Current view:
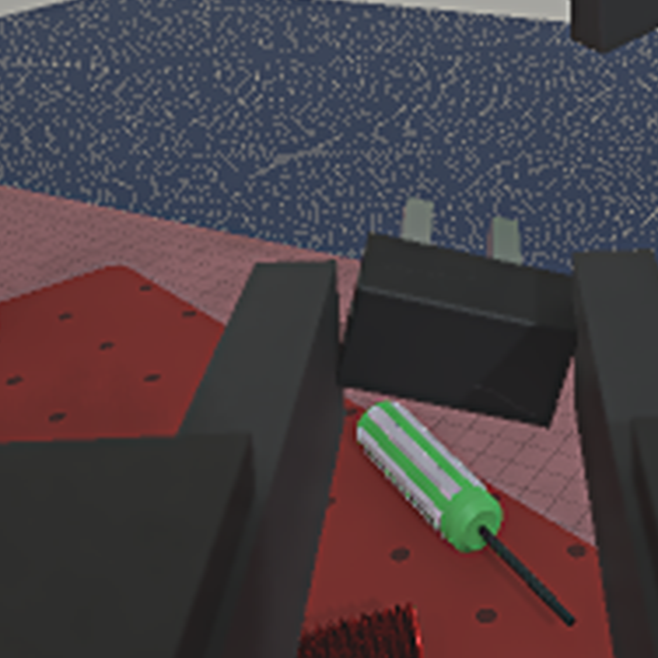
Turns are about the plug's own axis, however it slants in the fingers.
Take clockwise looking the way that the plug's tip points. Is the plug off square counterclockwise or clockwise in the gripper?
clockwise
